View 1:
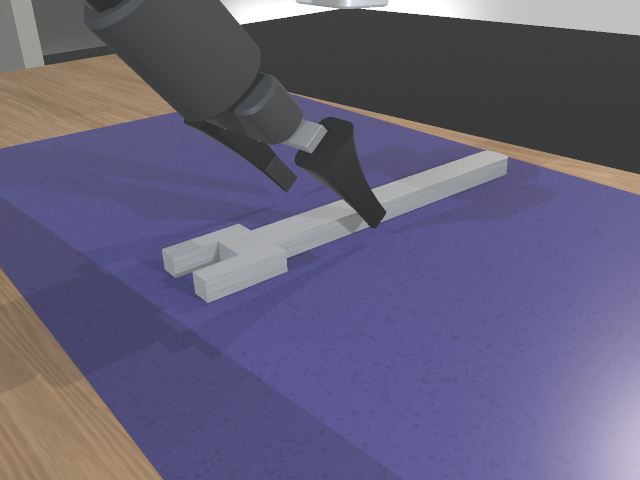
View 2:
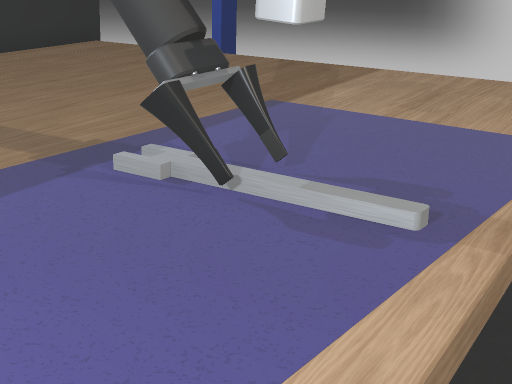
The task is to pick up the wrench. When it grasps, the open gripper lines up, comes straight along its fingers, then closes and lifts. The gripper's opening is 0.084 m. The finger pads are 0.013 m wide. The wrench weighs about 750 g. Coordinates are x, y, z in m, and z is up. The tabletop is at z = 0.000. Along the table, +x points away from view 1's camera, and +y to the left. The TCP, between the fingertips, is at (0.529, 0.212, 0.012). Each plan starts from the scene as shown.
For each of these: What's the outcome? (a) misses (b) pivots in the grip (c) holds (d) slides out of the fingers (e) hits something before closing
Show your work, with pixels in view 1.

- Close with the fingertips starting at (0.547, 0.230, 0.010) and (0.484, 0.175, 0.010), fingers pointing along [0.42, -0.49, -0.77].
Open fingertips: (305, 194) and (393, 231)
Their height above the table: 0.010 m
Way in: clear.
The fingers overlap it by 0.010 m from their tips.
Width at the pads: 0.023 m
Once gripped, the pads press on it head-on.
Weight: about 750 g
Center of mass: (352, 213)
The pads can hold that.
Answer: c

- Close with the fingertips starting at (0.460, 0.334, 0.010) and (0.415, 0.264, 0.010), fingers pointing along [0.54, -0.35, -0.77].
Open fingertips: (122, 255) and (235, 292)
Their height above the table: 0.010 m
Way in: clear.
The fingers overlap it by 0.004 m from their tips.
They meet a corner or a slope.
That's too steep for friction to hold.
Answer: d

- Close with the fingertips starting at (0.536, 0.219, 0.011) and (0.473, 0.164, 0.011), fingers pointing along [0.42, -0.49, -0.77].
Open fingertips: (321, 198) and (413, 237)
Their height above the table: 0.011 m
Way in: clear.
The fingers overlap it by 0.009 m from their tips.
Width at the pads: 0.022 m
Once gripped, the pads press on it head-on.
Weight: about 750 g
Center of mass: (352, 213)
The pads can hold that.
Answer: c

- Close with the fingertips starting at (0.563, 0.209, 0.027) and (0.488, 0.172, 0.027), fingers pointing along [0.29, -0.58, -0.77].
Open fingertips: (334, 163) and (398, 202)
Their height above the table: 0.027 m
Way in: clear.
Between the pads: nothing. They close 0.012 m short of it.
Answer: a

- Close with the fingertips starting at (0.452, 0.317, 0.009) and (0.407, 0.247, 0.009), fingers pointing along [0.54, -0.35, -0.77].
Open fingertips: (149, 263) and (267, 301)
Their height above the table: 0.009 m
Way in: clear.
The fingers overlap it by 0.007 m from their tips.
Width at the pads: 0.016 m
Once gripped, the pads press on it about 10° from head-on.
Weight: about 750 g
Center of mass: (352, 213)
That's more twist than the pads can resist.
Answer: b

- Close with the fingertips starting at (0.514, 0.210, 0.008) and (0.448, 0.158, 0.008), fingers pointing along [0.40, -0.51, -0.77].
Open fingertips: (335, 216) and (429, 261)
Their height above the table: 0.008 m
Way in: a finger hits the wrench at (318, 213).
Answer: e

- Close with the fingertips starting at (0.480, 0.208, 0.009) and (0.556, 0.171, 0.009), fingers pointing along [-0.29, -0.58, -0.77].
Open fingertips: (339, 235) and (389, 188)
Their height above the table: 0.009 m
Way in: a finger hits the wrench at (391, 183).
Answer: e

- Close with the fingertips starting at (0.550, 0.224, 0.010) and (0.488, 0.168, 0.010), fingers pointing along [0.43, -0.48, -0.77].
Open fingertips: (313, 192) and (404, 227)
Their height above the table: 0.010 m
Way in: clear.
The fingers overlap it by 0.010 m from their tips.
Width at the pads: 0.023 m
Once gripped, the pads press on it about 5° from head-on.
Weight: about 750 g
Center of mass: (352, 213)
The pads can hold that.
Answer: c
